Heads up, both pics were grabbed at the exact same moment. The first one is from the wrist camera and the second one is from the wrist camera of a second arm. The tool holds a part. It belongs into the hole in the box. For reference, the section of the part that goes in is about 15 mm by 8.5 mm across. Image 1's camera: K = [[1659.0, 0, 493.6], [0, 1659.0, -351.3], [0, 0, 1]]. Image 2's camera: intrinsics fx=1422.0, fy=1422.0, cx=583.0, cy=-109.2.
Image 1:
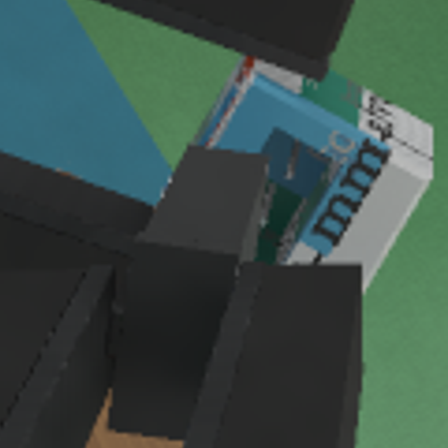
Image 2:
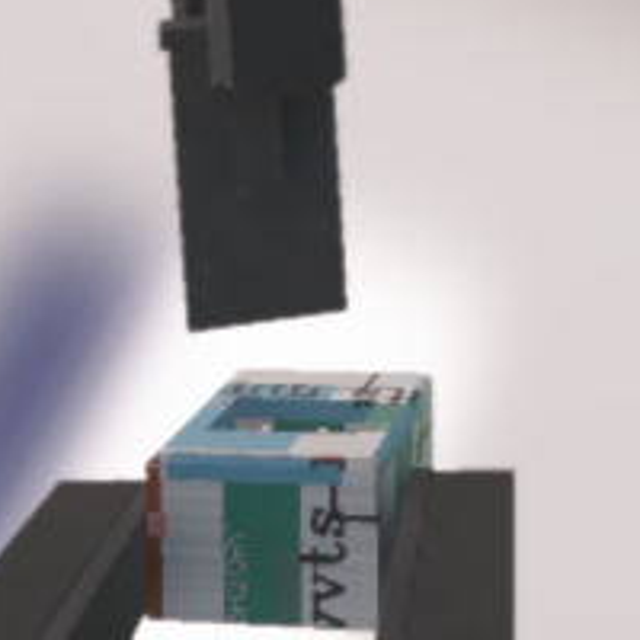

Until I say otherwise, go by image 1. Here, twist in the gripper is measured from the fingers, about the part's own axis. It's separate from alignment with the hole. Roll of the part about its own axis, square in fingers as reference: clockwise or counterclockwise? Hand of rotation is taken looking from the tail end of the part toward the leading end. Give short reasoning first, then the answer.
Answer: Across its leading end, its midline runs from (177, 214) to (259, 226)
Square in the fingers, that would run from (176, 221) to (260, 219)
So it's rolled about 10° clockwise
Answer: clockwise
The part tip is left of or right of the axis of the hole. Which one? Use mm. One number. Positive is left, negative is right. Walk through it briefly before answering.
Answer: Leading end at (218, 220), hole at (274, 204)
Gap along the axis ≈ 12.4 mm
Pushed straight in, it lands at (233, 174)
Its miss has a component of 47.7 px left
Scale that way ≈ 9.1 px/mm
Offset = 47.7 / 9.1 = 5.2 mm
Answer: 5.2
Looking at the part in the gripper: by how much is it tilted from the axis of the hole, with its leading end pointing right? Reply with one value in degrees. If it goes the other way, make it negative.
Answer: 1
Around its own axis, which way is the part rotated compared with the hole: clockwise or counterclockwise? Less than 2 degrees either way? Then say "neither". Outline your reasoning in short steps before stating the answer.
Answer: Across its leading end, its midline runs from (177, 214) to (259, 226)
Matched to the hole, that would run from (182, 200) to (254, 241)
So it's rolled about 22° counterclockwise
Answer: counterclockwise
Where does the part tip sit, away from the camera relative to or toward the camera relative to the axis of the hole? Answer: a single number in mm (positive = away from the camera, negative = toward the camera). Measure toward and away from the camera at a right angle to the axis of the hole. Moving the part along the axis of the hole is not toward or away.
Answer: -2.0
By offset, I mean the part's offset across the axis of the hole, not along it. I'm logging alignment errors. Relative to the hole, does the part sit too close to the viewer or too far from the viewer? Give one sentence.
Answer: It sits too close to the viewer.
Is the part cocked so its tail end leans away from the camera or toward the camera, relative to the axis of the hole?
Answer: toward
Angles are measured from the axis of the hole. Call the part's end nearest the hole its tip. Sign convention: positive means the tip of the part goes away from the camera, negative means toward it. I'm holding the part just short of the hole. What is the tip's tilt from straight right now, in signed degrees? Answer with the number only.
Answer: 3
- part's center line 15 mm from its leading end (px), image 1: (196, 279)
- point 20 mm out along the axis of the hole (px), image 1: (254, 285)
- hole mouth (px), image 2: (293, 415)
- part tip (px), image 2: (267, 310)
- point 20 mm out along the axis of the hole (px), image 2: (290, 218)
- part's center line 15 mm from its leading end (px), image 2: (257, 157)
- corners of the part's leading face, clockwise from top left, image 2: (187, 307), (340, 287), (349, 313), (186, 335)
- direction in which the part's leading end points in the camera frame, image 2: [0.06, 1.00, 0.04]
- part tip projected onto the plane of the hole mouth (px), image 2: (269, 436)
